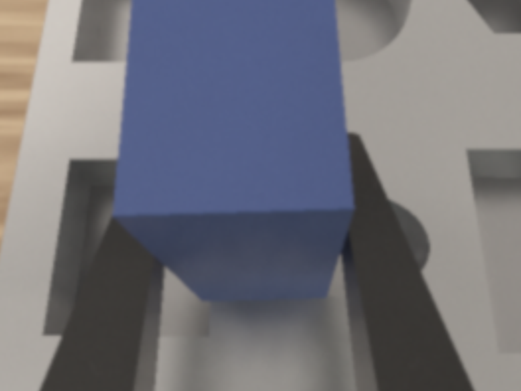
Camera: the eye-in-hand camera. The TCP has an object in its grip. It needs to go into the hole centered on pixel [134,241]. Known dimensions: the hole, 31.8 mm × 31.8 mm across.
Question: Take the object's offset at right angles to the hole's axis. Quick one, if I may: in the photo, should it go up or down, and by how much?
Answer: Down, 1.9 mm
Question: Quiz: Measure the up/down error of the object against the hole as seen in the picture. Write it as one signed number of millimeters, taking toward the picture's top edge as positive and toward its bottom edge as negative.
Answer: +1.9 mm
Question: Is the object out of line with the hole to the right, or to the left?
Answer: right
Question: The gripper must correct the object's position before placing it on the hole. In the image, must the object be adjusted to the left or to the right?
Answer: To the left
